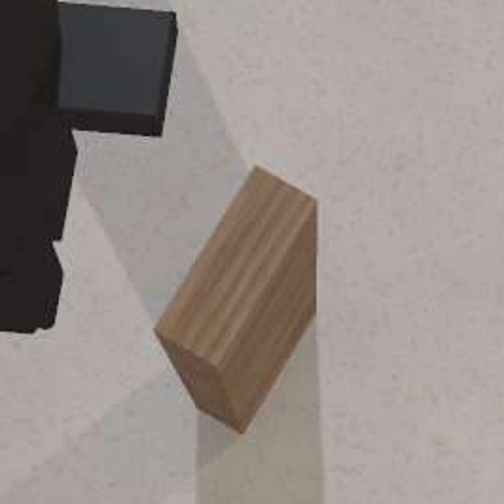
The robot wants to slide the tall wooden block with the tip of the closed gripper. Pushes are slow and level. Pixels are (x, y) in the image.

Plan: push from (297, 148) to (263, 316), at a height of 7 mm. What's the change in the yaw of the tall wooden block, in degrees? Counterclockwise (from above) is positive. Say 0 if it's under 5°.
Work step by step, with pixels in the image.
In the image, it goes mostly down.
The center of mass is at (248, 320). Projected to the push's height, it's at (255, 355).
The push's line passes through the center of mass.
Pushing down, through the center of mass, slides it with almost no turn.
Answer: 0
